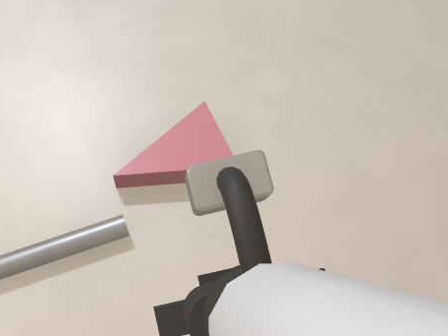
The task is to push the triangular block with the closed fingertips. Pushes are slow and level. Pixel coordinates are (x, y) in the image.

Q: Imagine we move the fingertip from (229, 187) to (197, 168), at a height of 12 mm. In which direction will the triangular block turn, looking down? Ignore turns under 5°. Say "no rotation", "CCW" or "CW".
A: CCW
